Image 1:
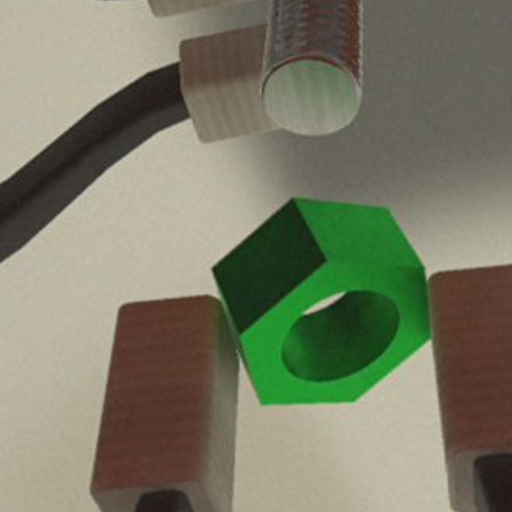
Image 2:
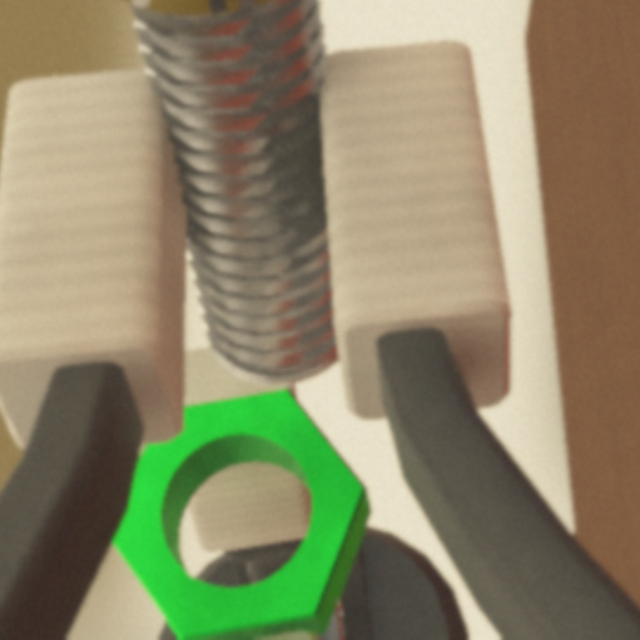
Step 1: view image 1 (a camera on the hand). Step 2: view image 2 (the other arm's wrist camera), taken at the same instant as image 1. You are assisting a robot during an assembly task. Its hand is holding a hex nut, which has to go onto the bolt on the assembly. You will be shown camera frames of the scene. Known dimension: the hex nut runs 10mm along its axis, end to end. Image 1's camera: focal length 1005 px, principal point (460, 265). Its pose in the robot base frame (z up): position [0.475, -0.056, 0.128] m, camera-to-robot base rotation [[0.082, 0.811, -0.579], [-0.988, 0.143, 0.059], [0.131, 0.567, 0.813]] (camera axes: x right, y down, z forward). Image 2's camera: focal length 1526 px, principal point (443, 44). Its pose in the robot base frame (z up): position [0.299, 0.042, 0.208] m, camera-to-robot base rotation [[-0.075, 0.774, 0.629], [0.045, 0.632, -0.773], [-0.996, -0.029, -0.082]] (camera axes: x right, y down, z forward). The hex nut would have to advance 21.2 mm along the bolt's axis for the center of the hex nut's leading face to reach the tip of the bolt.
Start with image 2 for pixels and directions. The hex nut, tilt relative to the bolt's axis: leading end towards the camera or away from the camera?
Towards

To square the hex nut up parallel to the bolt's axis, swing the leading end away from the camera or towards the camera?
Away
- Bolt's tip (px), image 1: (311, 98)
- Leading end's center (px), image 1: (307, 271)
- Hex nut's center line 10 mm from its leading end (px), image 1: (341, 336)
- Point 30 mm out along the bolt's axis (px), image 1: (300, 293)
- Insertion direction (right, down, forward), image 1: [-0.07, -0.73, 0.68]
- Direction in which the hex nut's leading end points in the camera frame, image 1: [-0.43, -0.64, 0.63]
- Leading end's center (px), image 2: (236, 509)
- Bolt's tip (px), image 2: (284, 327)
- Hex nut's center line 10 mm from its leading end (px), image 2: (250, 532)
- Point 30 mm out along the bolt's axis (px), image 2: (323, 548)
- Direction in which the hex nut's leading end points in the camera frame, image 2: [-0.01, -0.48, -0.88]
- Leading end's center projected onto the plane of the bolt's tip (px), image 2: (198, 346)
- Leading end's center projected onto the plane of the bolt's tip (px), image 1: (314, 142)

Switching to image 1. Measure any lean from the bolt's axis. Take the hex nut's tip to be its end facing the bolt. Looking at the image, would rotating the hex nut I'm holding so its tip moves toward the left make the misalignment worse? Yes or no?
Yes

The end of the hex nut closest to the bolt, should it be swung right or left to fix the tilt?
It should be swung right.
